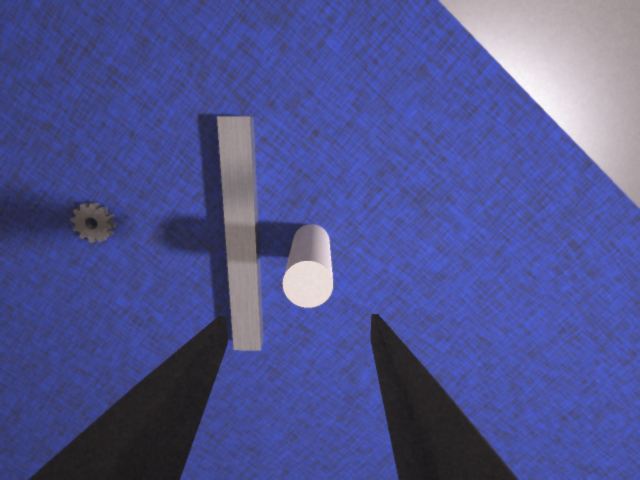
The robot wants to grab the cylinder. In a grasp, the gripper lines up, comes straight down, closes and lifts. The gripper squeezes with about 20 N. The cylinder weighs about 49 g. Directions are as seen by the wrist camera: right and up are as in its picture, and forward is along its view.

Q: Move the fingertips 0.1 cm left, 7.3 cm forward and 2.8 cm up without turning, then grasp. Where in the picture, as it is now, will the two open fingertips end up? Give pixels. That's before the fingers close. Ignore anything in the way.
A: (256, 255) and (353, 253)

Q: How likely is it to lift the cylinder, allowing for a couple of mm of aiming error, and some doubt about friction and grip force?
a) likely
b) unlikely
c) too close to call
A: a
